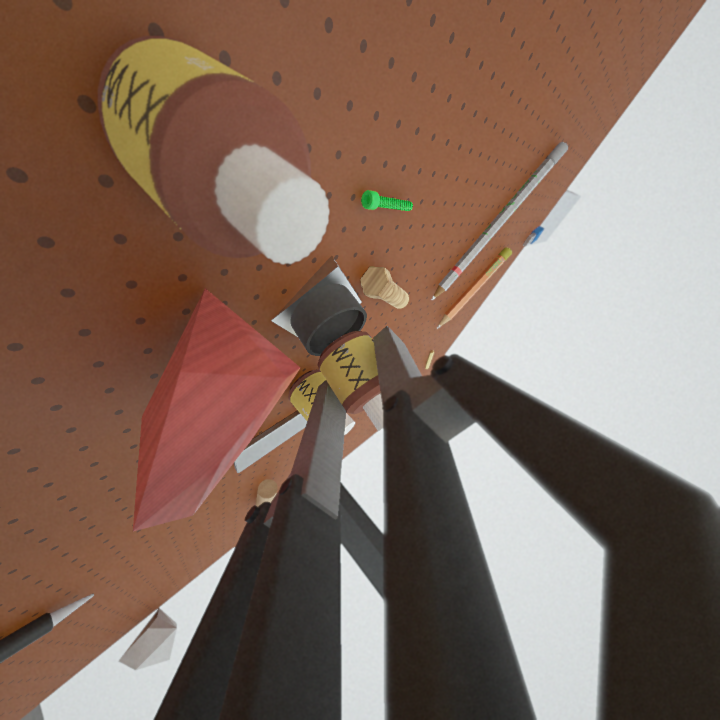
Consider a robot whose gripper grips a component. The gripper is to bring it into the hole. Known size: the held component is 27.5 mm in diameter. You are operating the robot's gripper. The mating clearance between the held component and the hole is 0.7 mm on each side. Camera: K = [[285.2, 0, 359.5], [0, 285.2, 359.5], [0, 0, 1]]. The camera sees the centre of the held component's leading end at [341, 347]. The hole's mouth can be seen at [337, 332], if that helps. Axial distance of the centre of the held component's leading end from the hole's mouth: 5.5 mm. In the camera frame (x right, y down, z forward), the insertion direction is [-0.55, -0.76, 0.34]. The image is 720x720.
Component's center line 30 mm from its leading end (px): [378, 402]
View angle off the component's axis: 70°
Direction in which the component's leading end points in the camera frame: [-0.54, -0.79, 0.28]
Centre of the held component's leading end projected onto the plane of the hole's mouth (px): [335, 338]
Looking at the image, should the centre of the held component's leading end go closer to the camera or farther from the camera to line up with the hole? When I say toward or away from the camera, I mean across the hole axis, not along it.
Closer
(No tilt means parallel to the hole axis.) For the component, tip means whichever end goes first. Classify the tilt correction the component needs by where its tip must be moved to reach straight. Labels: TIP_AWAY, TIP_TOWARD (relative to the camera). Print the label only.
TIP_AWAY
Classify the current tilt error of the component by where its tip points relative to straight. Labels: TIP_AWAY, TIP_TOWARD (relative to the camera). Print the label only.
TIP_TOWARD
